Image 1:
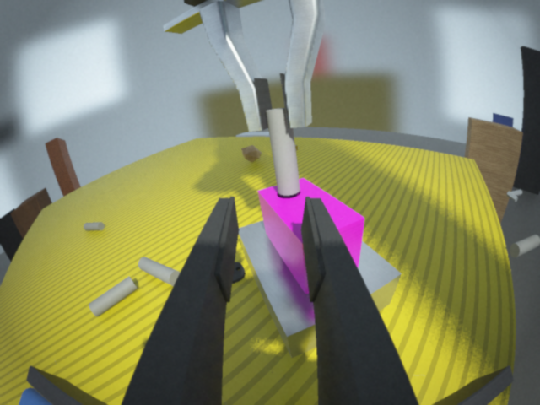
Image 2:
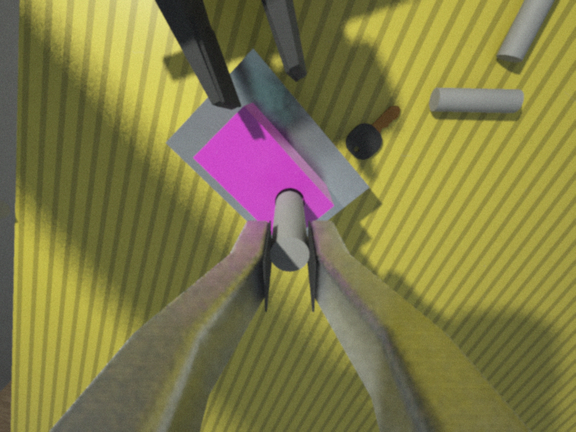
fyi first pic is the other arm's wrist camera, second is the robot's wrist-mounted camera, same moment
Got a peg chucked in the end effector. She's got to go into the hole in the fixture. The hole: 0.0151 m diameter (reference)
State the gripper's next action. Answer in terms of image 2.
It's lined up and straight, so slide it straight in.
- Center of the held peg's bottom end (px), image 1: (288, 190)
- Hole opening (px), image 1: (288, 193)
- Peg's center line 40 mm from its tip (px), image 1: (280, 125)
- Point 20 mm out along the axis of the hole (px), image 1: (284, 162)
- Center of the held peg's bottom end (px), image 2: (289, 204)
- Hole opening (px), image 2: (289, 202)
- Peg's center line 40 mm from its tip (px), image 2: (289, 241)
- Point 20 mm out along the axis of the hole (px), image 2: (289, 217)
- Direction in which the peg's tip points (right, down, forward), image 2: [0.02, -0.38, 0.92]
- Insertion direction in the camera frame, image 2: [0.02, -0.38, 0.92]
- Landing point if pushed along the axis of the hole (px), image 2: (289, 203)
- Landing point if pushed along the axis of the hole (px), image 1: (289, 192)
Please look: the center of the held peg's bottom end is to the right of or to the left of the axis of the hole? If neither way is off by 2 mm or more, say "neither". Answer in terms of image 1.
neither
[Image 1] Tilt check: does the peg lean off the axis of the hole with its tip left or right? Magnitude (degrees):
0°
